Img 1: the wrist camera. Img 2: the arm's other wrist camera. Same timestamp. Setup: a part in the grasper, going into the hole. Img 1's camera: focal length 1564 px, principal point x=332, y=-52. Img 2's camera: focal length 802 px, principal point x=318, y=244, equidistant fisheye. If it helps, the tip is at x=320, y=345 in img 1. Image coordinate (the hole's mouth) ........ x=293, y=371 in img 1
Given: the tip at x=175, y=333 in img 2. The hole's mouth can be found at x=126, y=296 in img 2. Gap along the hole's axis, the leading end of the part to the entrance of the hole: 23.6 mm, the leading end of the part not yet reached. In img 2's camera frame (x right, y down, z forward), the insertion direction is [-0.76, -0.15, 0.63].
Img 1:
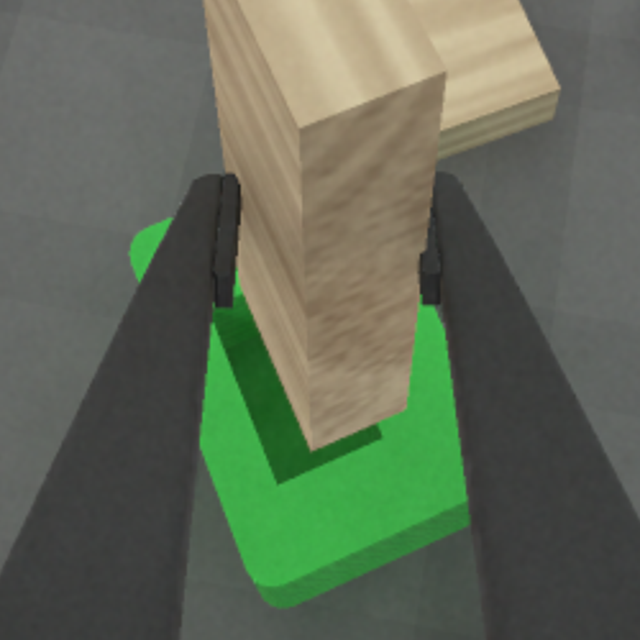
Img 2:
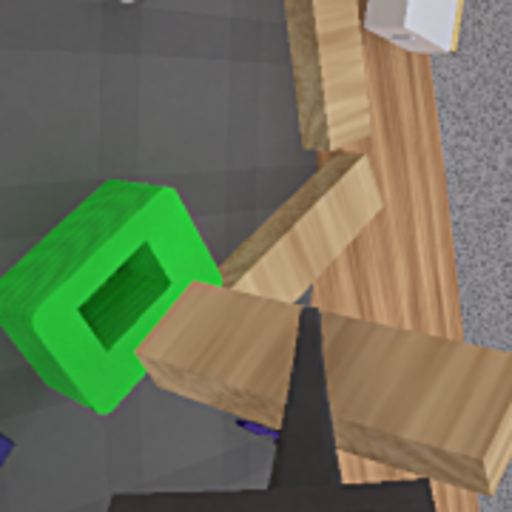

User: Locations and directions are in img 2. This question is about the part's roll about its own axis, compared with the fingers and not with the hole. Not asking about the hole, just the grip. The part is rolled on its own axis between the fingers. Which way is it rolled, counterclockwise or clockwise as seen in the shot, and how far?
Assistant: Counterclockwise, 23°
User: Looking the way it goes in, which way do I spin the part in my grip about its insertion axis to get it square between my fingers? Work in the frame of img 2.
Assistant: Clockwise
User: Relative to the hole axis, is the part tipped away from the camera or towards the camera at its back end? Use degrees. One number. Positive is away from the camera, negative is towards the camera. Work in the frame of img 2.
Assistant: +5
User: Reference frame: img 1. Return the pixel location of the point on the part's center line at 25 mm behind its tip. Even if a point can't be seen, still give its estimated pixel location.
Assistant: x=319, y=278
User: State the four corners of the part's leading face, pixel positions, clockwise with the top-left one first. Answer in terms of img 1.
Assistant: x=239, y=284, x=329, y=247, x=406, y=409, x=311, y=451
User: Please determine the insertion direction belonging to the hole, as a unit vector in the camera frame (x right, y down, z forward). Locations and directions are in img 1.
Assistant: [0.03, 0.48, 0.88]
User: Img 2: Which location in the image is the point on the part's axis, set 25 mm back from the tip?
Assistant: x=247, y=354
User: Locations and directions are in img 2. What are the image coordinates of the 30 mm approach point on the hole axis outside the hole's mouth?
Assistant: x=194, y=318
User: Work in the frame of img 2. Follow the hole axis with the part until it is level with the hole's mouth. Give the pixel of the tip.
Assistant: x=123, y=314
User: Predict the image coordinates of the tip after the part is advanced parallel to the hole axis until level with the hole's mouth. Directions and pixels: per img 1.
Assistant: x=326, y=384
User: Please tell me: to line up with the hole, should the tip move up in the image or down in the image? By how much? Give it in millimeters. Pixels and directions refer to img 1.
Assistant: Up, 2.1 mm
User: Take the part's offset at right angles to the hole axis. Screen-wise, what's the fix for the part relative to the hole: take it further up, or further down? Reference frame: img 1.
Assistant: Take it further up on the screen.
